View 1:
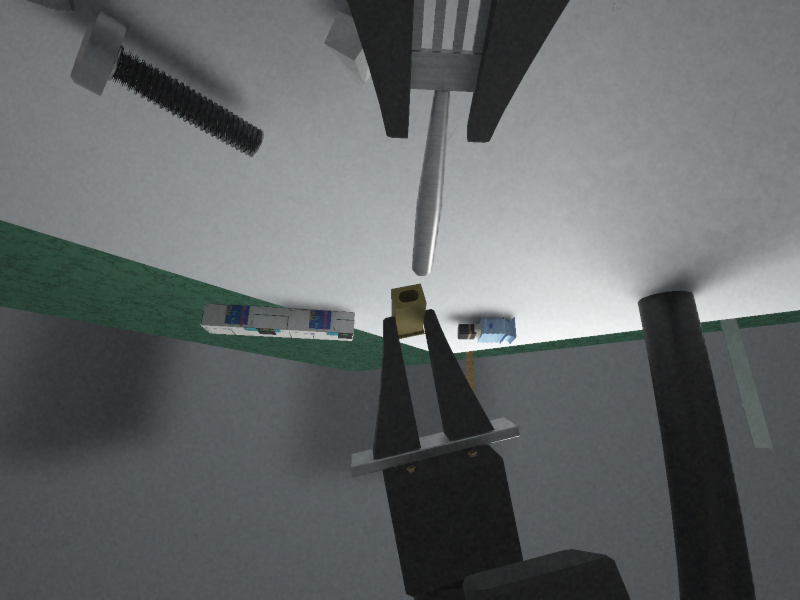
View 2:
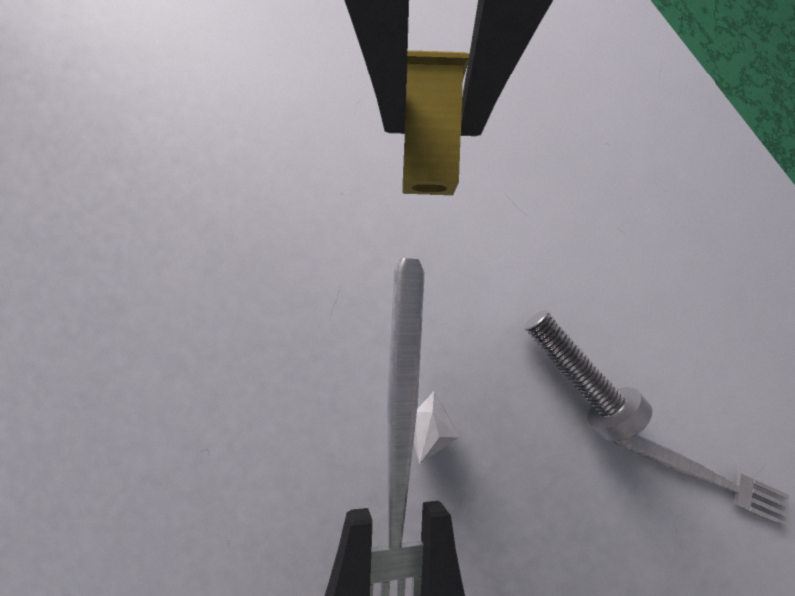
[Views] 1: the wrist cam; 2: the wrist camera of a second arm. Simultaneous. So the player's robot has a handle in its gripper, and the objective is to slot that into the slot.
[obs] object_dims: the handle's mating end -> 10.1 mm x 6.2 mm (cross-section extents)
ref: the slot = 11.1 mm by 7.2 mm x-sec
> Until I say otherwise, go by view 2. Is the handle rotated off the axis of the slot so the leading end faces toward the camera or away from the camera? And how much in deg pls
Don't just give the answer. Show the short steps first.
If it were straight, the handle would be seen about 82° from end-on
It's seen about 85° from end-on
Its back end leans 85 - 82 = 3° away from the camera, so its leading end points toward the camera
Answer: Toward, 3 deg
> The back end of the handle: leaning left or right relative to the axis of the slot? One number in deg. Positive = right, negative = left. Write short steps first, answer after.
Leading end at (409, 259)
50 mm back along its center line: (401, 418)
If it were straight, that would be at (403, 420)
The difference has a component of 1.9 px left
At about 3.21 px/mm, that's 1.9 / 3.21 = 0.6 mm
Its back end leans asin(0.6 / 50) = 1° that way, so its leading end points right
Answer: -1
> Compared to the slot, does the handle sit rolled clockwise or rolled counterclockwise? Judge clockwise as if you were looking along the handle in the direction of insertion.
Clockwise
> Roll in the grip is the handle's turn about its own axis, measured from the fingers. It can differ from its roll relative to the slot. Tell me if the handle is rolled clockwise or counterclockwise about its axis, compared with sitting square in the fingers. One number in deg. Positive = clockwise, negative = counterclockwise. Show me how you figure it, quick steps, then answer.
Across its leading end, its midline runs from (400, 258) to (419, 260)
Square in the fingers, that would run from (400, 258) to (419, 260)
So it's rolled about 0°
Answer: 0
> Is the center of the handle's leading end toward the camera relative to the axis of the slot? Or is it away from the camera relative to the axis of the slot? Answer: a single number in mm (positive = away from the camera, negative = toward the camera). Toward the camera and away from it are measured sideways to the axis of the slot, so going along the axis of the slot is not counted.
-1.3
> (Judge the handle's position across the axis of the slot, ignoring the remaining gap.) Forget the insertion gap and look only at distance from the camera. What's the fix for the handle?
Move it away from the camera.
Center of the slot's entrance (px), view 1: (408, 296)
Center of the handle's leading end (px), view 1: (421, 272)
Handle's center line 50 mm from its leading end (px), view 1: (430, 195)
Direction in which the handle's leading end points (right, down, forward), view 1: [-0.02, 0.52, 0.85]
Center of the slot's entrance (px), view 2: (429, 188)
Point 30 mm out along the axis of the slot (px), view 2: (425, 282)
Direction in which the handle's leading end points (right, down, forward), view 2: [0.05, -1.00, -0.02]
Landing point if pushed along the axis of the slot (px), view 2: (412, 186)
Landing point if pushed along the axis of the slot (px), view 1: (418, 295)
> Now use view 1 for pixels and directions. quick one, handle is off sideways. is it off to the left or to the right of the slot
to the right
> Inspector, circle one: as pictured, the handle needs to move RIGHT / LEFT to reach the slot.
Left
